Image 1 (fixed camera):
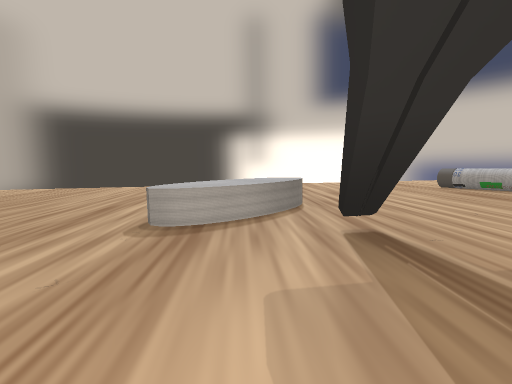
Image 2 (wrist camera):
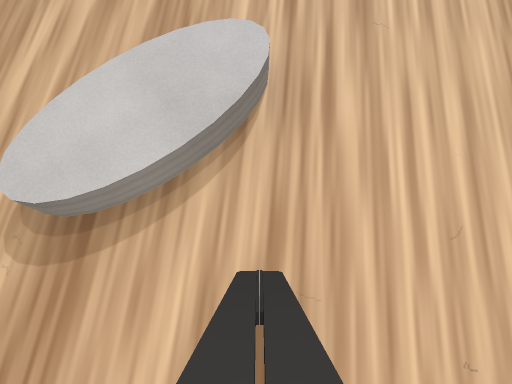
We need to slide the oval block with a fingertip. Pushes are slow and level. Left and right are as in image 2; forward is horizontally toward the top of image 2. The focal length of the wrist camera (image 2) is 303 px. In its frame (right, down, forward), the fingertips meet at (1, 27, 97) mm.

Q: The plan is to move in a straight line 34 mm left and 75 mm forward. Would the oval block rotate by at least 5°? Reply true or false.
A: true
